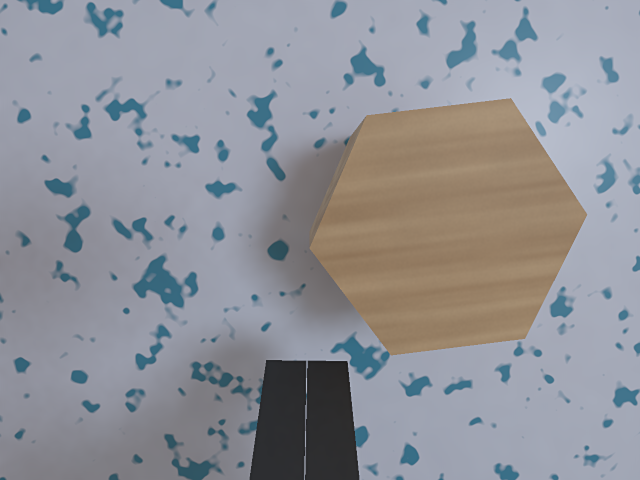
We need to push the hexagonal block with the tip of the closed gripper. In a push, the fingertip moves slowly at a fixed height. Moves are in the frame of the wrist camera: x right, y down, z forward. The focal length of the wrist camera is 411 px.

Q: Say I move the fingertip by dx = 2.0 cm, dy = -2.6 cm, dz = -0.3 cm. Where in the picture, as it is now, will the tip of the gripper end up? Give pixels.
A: [385, 285]

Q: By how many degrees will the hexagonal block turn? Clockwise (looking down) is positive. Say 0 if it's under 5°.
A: 0

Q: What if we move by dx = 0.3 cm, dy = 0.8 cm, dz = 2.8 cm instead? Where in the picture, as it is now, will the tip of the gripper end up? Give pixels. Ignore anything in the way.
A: [317, 379]

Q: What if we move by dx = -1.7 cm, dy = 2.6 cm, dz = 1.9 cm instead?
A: [252, 449]
